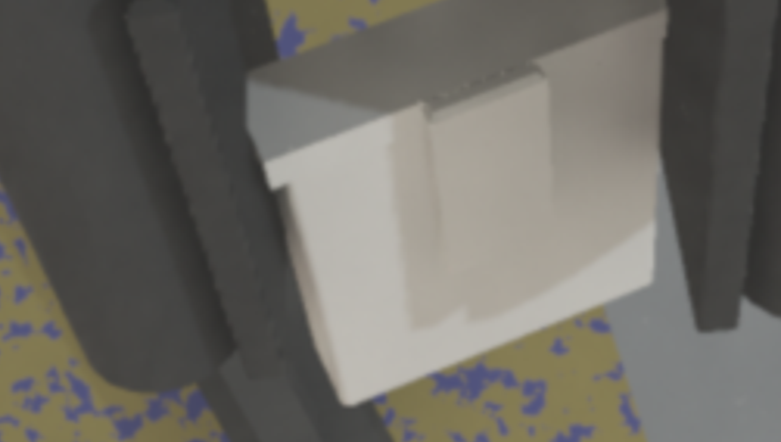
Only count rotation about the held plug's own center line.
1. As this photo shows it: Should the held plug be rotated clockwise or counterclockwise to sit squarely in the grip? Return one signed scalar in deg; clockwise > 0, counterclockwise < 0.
19
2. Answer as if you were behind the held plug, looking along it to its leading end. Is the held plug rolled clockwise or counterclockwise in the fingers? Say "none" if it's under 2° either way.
Counterclockwise
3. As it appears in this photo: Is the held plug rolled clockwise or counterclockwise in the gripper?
Counterclockwise
